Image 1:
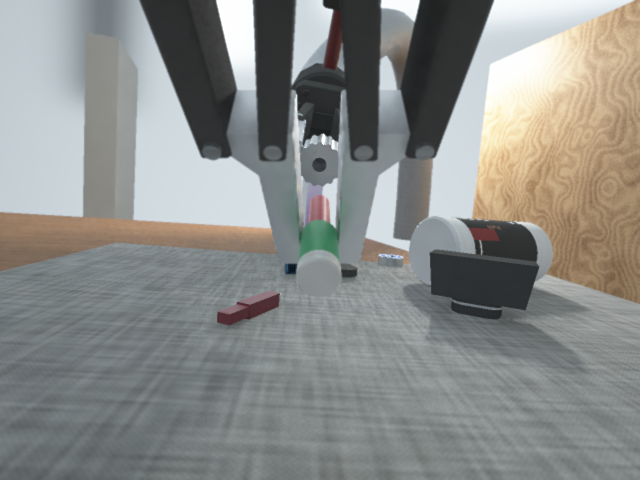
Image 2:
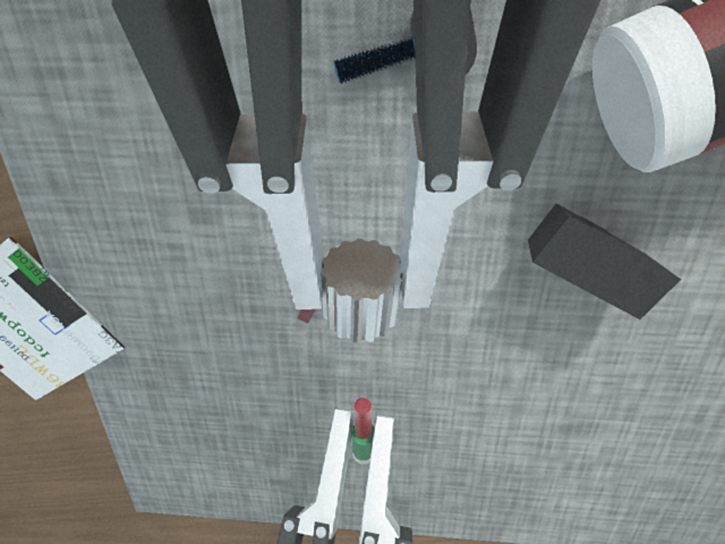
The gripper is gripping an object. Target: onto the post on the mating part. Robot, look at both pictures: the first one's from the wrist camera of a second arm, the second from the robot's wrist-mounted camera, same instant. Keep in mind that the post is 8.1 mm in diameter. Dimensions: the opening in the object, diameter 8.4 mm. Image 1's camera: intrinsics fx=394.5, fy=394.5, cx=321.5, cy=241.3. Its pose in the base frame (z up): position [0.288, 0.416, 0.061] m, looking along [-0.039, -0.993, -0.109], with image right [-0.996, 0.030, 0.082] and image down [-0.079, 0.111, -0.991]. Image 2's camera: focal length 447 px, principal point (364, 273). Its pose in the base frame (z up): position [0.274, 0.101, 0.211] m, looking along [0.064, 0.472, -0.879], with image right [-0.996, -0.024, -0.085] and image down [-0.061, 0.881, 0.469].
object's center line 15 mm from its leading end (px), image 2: (361, 283)
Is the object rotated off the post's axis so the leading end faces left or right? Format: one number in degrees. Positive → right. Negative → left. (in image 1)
-2
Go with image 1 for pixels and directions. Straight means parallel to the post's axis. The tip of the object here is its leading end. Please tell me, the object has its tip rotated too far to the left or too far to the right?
Too far to the left.
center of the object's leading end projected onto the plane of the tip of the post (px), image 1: (318, 208)
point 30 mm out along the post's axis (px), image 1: (320, 180)
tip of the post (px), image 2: (362, 404)
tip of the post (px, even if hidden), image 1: (319, 202)
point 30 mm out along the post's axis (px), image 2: (362, 371)
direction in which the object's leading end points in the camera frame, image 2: [-0.04, 0.66, 0.75]
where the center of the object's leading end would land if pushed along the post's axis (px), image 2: (362, 399)
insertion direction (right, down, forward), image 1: [0.00, 0.45, -0.90]
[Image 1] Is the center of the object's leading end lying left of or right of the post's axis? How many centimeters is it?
0.05 cm left
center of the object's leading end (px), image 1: (319, 164)
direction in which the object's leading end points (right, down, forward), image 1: [-0.04, 0.44, -0.90]
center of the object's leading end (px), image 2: (360, 311)
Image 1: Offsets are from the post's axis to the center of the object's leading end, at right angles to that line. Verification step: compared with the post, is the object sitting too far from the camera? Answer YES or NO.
YES
